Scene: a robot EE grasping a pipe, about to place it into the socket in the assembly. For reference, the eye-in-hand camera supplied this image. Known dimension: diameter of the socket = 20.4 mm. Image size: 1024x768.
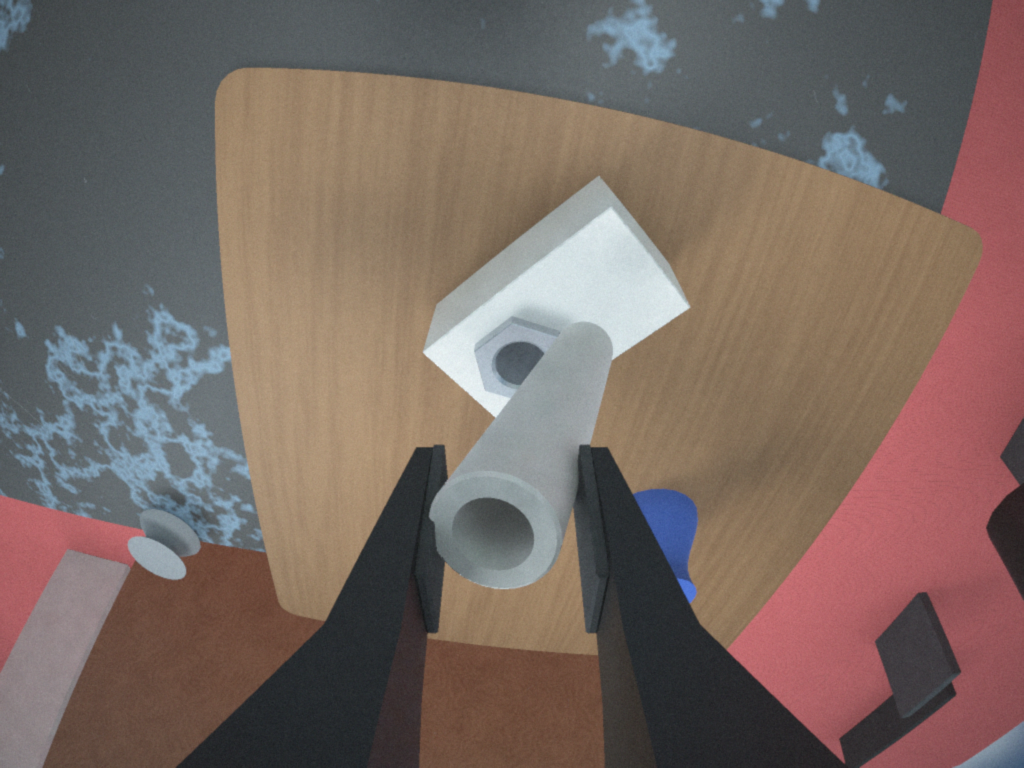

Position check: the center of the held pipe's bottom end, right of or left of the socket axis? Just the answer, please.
right
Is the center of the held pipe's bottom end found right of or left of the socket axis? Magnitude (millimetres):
right, 23.1 mm
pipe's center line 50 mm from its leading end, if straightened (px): (597, 449)
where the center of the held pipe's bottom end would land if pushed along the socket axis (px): (579, 320)
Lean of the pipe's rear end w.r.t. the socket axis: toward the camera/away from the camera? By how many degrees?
toward, 20°
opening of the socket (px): (521, 365)
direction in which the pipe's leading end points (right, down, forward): [0.22, -0.27, 0.94]
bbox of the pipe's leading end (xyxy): [555, 321, 613, 378]
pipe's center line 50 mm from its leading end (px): (563, 391)
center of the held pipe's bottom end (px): (584, 350)
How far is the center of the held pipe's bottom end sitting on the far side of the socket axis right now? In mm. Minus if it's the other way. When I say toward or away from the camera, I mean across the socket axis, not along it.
-18.9
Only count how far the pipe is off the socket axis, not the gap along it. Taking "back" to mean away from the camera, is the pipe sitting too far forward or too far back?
too far forward
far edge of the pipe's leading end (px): (583, 378)
